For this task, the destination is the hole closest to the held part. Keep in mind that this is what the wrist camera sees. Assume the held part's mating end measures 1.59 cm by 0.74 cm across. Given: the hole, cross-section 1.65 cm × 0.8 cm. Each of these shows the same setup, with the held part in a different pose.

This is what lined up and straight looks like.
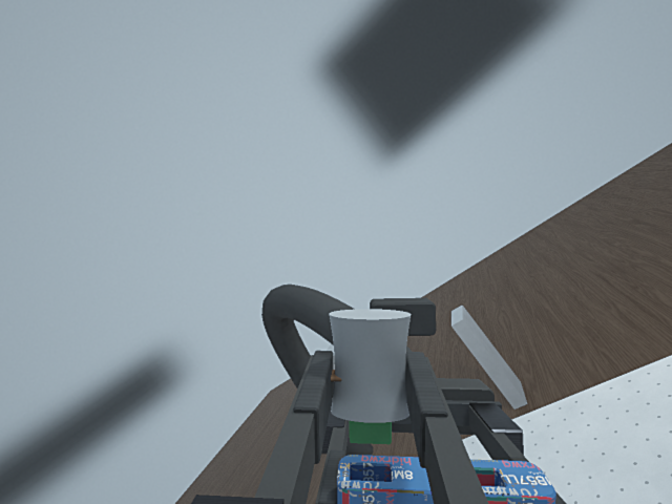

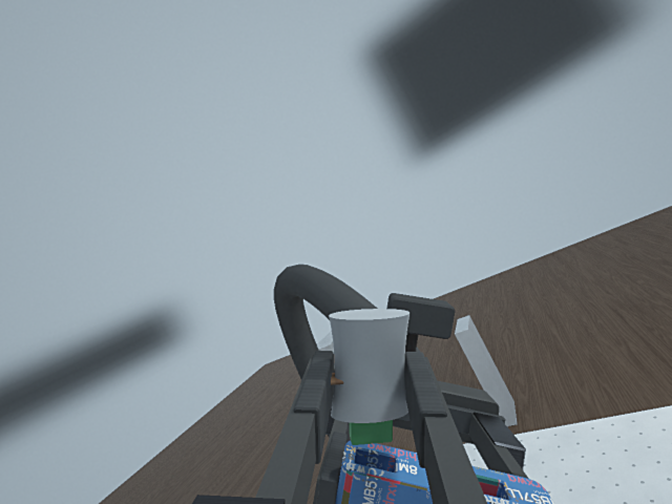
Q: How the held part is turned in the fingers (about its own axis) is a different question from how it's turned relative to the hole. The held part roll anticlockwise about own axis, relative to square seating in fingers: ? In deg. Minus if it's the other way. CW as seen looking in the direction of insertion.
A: 10

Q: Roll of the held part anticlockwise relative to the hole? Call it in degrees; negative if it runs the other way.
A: 14

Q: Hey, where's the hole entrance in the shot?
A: [375, 459]

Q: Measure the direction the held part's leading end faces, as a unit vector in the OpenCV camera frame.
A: [0.01, 0.99, 0.11]

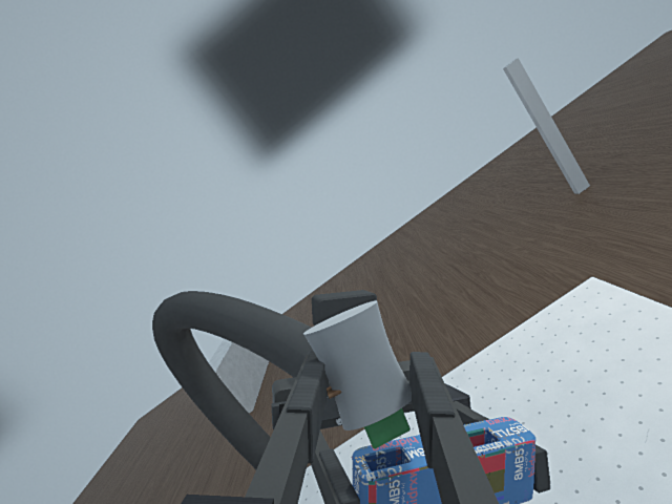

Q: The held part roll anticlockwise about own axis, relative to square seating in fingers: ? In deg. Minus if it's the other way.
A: 13

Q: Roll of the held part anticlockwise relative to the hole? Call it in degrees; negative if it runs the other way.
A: -6

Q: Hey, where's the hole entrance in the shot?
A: [387, 458]

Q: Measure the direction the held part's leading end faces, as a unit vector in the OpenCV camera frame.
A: [0.38, 0.92, 0.03]

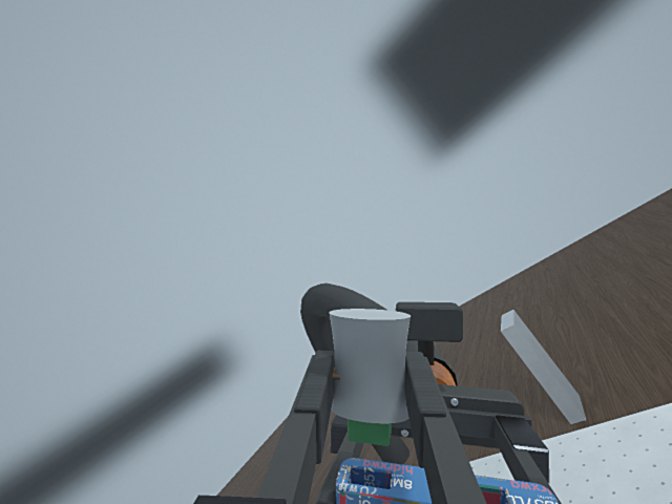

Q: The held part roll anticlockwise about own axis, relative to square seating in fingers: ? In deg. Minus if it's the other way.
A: -8

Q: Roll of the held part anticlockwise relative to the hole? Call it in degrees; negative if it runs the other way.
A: 0

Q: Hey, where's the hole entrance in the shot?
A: [369, 476]

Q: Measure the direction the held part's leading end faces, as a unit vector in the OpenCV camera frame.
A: [0.01, 0.99, 0.11]

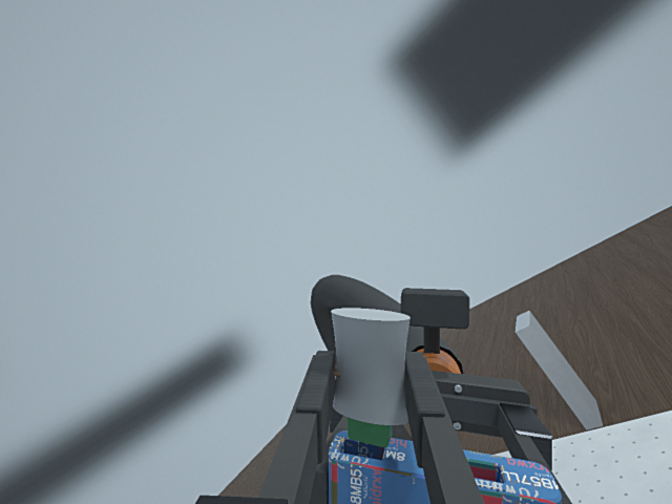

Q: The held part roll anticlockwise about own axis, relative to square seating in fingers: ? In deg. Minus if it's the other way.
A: -17

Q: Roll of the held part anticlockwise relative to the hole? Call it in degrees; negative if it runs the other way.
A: -7

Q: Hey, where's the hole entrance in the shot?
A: [362, 448]

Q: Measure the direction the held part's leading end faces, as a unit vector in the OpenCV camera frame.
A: [0.01, 0.99, 0.11]

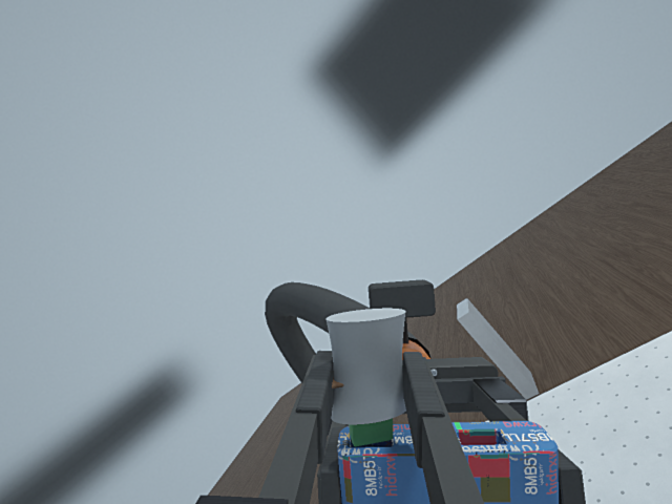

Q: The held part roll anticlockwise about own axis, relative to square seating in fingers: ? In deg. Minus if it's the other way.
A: 16

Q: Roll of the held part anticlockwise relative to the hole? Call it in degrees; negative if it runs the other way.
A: 16

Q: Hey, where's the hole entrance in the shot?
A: [370, 439]

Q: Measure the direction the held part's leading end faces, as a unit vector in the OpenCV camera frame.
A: [0.04, 0.99, 0.13]

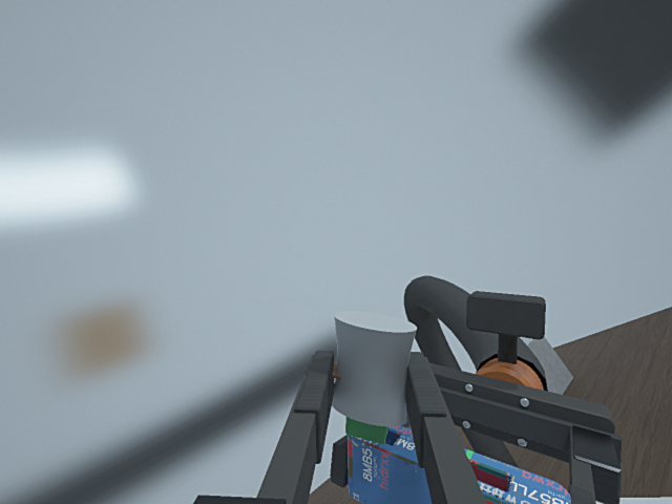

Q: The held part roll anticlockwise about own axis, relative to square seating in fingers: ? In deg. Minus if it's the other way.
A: -14

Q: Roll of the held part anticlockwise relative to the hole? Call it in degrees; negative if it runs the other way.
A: 16

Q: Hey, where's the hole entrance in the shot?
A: [378, 432]

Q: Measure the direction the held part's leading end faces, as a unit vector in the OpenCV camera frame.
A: [-0.04, 0.96, 0.26]

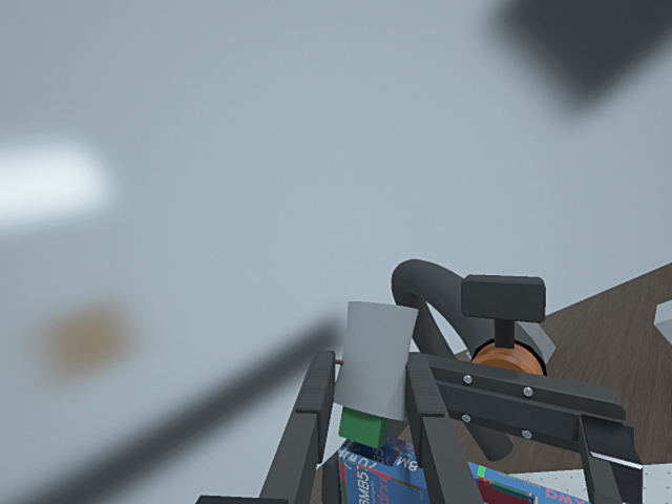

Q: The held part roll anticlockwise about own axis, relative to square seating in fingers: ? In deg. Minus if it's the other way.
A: -25

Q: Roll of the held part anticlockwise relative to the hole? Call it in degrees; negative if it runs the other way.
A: 0

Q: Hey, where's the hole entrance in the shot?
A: [374, 450]

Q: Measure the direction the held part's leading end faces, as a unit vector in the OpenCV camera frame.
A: [-0.18, 0.94, -0.29]
